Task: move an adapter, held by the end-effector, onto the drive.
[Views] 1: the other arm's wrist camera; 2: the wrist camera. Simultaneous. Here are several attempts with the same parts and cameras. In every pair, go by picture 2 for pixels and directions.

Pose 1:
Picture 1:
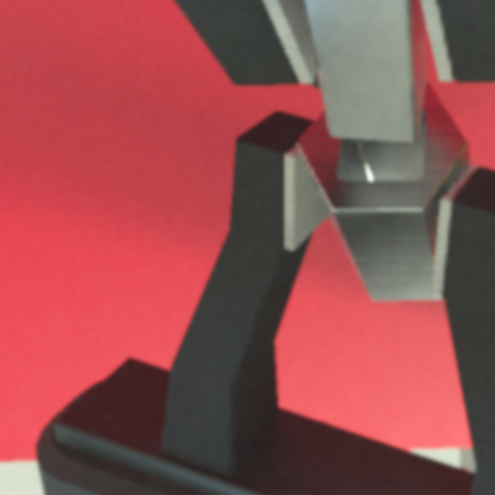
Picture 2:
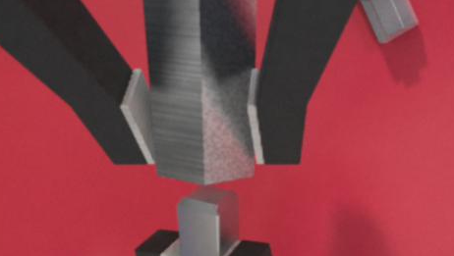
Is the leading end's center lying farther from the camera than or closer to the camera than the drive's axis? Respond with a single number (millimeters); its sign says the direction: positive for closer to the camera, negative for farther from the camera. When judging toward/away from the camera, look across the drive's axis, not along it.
0.1
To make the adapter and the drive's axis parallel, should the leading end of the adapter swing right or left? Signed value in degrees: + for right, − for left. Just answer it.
1
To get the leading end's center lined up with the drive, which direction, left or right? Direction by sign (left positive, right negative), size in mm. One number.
0.0
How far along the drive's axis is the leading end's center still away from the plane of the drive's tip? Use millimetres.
7.6 mm

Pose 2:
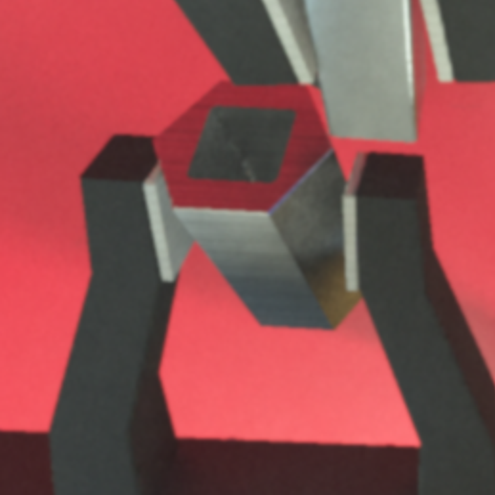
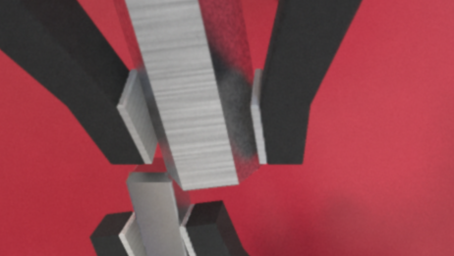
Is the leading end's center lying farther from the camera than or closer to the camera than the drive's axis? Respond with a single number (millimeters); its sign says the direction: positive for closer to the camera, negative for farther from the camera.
11.4
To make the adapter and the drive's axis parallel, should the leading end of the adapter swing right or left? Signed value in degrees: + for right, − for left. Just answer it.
-5
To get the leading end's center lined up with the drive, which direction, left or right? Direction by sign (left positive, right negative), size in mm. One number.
16.3
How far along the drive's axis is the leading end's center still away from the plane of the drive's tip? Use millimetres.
2.3 mm

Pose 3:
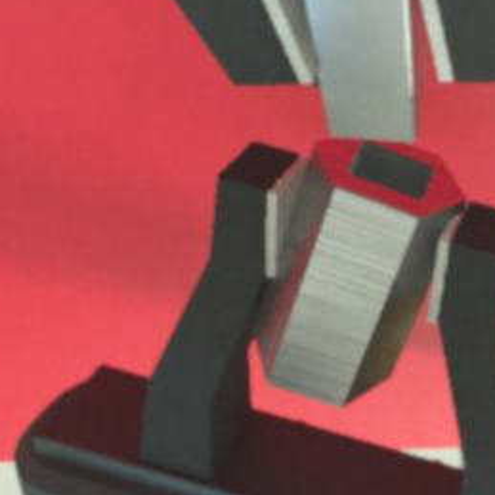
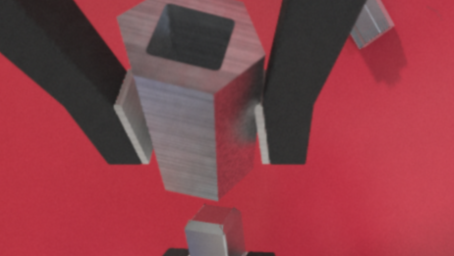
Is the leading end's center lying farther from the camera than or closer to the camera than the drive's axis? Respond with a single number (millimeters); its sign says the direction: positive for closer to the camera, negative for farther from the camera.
-1.5
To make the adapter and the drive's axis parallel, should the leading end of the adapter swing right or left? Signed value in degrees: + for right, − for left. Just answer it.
2
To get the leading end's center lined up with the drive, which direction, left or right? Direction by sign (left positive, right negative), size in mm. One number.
-0.1
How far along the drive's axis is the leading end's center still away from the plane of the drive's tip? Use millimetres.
16.9 mm

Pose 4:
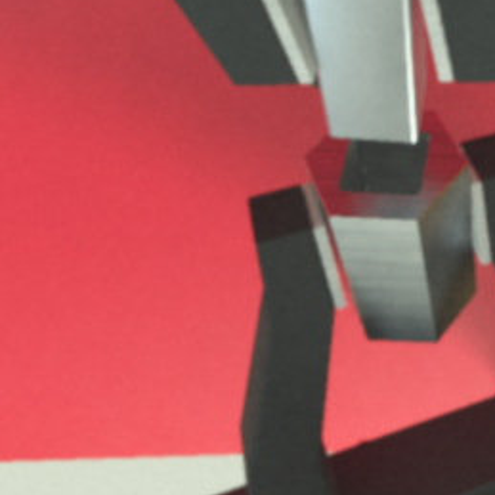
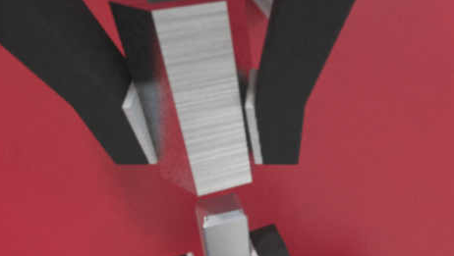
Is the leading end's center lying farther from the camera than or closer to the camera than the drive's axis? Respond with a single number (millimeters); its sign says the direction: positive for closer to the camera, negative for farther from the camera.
0.0
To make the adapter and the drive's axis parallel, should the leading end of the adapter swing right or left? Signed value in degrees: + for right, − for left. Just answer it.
-3
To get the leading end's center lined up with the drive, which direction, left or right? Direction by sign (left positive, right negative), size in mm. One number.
0.0
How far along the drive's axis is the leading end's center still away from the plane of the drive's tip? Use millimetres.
12.6 mm

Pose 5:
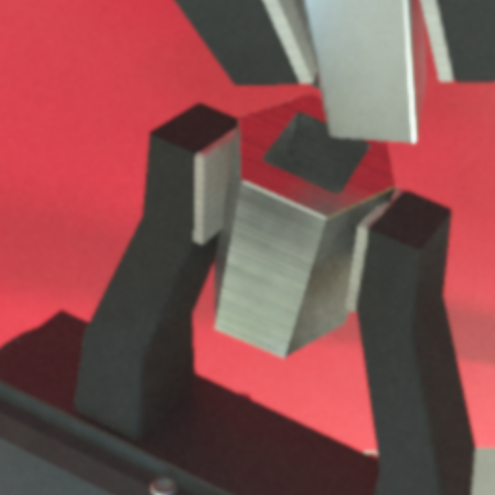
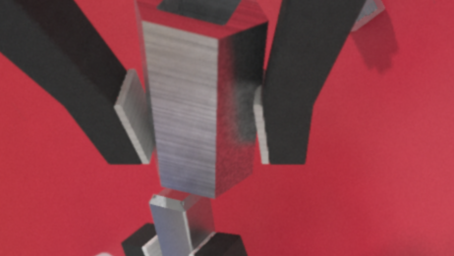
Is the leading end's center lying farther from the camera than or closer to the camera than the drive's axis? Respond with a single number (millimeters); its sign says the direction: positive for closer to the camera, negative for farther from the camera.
6.9
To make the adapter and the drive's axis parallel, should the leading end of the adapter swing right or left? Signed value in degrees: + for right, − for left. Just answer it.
5
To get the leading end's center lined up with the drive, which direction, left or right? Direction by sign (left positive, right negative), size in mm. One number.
7.7
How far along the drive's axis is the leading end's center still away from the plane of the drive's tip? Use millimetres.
10.9 mm
